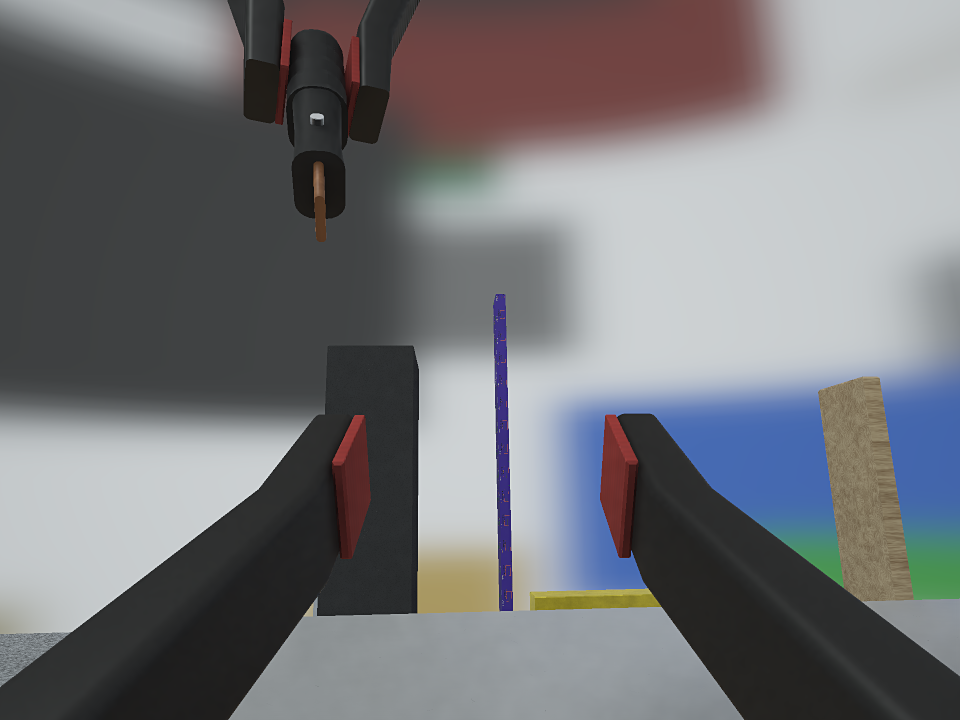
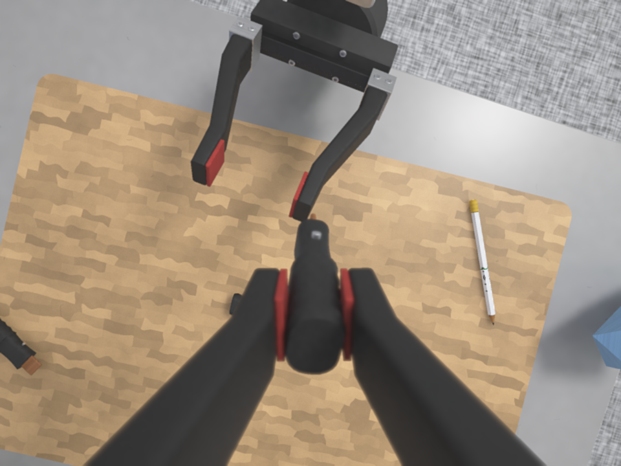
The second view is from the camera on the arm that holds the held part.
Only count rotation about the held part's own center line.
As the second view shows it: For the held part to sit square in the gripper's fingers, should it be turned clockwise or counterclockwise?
counterclockwise
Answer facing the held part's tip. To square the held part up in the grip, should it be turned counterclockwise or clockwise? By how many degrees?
clockwise, 9.3°
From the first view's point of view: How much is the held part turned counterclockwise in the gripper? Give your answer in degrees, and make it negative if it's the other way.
9.3
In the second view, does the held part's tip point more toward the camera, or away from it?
away
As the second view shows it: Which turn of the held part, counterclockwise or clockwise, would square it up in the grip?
counterclockwise
